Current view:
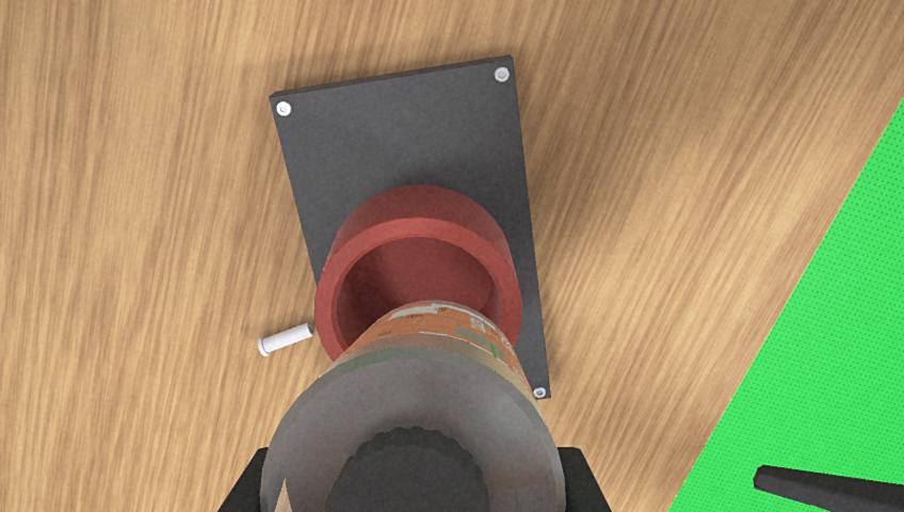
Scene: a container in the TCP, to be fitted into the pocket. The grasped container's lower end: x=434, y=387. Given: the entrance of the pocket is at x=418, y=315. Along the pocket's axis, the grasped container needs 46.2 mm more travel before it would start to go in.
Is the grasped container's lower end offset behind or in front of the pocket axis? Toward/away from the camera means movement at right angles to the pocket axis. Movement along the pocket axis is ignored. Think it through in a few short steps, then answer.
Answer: Leading end at x=434, y=387, pocket at x=418, y=315
Gap along the axis ≈ 46.2 mm
Pushed straight in, it lands at x=434, y=322
Its miss has a component of 7.1 px away from the viewer
Scale that way ≈ 2.19 px/mm
Offset = 7.1 / 2.19 = 3.2 mm
Answer: behind
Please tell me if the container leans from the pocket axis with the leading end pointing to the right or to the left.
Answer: right
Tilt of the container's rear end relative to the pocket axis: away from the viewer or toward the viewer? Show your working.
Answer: If it were straight, the container would be seen about 34° from end-on
It's seen about 13° from end-on
Its rear end leans 34 - 13 = 21° toward the viewer, so its leading end points away from the viewer
Answer: toward
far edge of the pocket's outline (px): x=417, y=385
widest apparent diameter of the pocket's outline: 165 px
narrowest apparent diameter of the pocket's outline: 146 px
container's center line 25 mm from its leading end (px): x=430, y=405
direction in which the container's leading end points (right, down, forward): [0.02, -0.03, 1.00]
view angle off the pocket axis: 28 degrees
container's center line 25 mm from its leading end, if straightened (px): x=433, y=432
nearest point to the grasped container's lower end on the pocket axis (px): x=415, y=378
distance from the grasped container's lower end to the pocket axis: 7.3 mm
